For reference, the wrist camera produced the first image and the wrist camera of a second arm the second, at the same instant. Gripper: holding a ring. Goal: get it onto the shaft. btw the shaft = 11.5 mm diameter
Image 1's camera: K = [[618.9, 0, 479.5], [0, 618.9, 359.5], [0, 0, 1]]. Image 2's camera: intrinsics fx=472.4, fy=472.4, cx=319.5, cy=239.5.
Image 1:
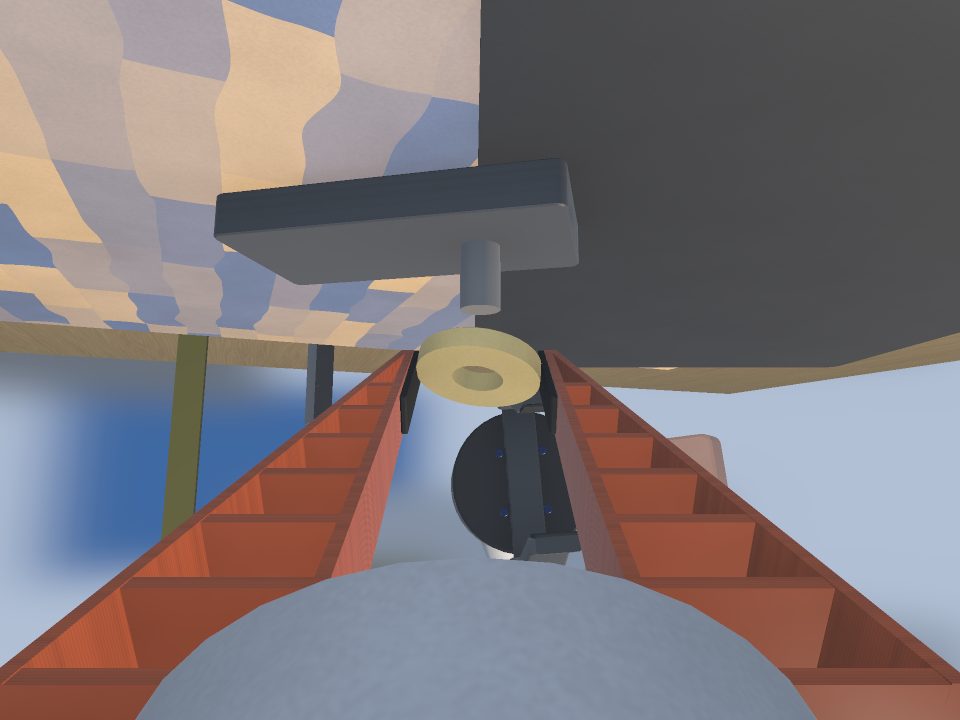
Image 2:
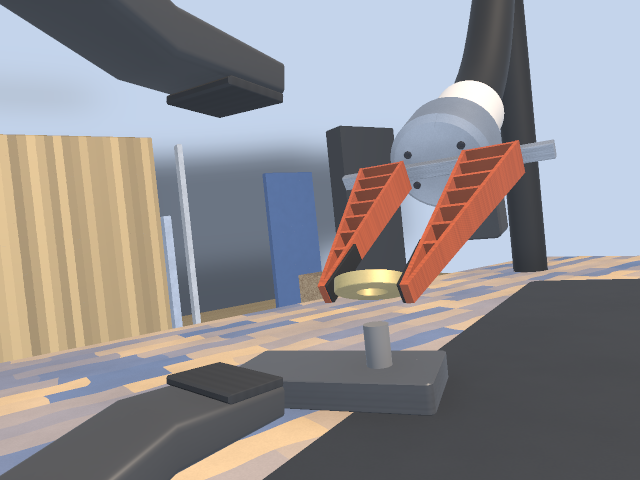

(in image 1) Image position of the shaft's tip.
x=480, y=310
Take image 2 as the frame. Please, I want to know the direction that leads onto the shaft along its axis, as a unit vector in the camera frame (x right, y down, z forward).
[0.10, 0.99, 0.02]
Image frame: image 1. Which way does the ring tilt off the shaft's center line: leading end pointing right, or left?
Right
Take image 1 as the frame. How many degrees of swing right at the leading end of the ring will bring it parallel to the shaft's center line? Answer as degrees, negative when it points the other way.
-7
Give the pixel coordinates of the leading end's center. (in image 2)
x=372, y=292
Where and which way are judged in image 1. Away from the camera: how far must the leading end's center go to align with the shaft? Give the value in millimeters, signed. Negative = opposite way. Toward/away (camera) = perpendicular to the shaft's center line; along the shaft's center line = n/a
-0.2
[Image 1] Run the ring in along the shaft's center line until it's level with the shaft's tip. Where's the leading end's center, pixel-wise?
x=480, y=310
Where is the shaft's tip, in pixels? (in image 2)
x=375, y=323
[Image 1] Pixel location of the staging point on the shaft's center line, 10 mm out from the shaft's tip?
x=480, y=344
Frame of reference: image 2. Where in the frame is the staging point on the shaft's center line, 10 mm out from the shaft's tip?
x=373, y=301
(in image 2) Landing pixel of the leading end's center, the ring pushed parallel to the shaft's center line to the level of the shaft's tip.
x=375, y=324
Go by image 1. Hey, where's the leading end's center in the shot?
x=480, y=360
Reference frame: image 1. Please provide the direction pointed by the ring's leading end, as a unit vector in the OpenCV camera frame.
[0.12, -0.86, 0.50]
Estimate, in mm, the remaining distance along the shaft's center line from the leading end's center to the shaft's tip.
14.4 mm
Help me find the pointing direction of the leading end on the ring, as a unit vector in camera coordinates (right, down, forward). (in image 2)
[0.00, 0.94, -0.33]
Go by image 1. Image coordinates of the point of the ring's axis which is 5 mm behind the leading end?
x=477, y=376
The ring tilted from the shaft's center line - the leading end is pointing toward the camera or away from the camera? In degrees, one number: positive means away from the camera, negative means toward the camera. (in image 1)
20
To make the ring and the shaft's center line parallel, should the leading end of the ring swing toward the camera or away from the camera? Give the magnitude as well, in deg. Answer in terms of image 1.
Toward, 20°
